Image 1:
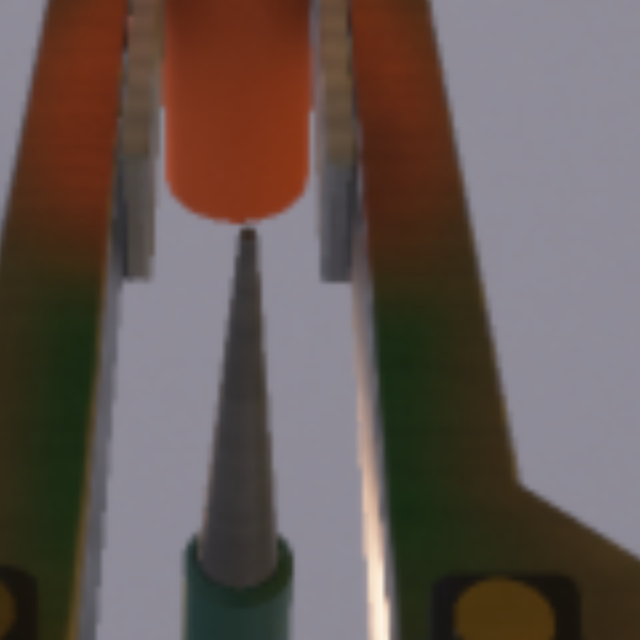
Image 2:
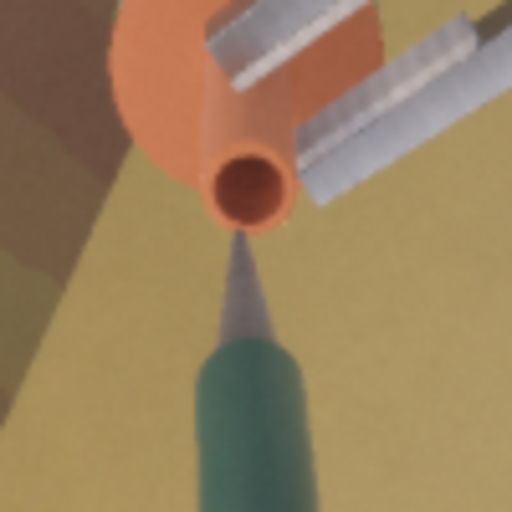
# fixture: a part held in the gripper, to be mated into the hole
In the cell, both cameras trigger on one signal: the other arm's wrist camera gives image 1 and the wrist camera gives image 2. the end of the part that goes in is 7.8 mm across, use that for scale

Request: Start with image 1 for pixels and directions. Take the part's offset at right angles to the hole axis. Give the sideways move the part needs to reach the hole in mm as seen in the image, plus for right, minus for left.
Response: -1.0 mm

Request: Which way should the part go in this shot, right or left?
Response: It should go left.

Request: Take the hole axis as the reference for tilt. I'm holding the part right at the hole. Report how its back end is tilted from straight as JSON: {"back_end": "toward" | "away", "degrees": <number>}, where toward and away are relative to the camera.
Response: {"back_end": "toward", "degrees": 2}

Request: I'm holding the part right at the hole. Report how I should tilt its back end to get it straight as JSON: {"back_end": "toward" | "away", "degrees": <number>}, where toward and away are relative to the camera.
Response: {"back_end": "away", "degrees": 2}

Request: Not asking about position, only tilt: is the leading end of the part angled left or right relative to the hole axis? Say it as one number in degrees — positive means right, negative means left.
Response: 1

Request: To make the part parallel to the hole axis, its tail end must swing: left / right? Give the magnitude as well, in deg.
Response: right, 1 deg

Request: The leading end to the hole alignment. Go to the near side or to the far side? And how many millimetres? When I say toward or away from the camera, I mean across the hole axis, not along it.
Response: near side, 2.1 mm

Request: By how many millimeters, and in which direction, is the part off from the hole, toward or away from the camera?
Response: 2.1 mm away from the camera

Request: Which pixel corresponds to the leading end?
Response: [248, 233]

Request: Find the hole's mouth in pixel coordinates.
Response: [236, 176]

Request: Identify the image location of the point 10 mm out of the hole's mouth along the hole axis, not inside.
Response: [236, 265]

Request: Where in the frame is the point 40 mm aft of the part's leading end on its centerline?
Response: [238, 546]

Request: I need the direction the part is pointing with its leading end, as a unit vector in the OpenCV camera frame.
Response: [0.01, -0.82, -0.58]

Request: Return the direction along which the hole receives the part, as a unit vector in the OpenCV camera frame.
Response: [-0.01, -0.79, -0.61]

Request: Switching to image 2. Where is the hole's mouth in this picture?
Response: [249, 190]

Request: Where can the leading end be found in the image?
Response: [239, 234]

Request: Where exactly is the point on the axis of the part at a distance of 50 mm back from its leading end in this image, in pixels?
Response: [252, 424]

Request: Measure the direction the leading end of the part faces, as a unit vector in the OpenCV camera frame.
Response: [-0.03, -0.56, 0.82]

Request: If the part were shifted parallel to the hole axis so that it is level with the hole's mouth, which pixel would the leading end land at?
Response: [239, 206]

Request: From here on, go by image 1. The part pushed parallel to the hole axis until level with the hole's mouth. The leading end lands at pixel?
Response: [248, 159]
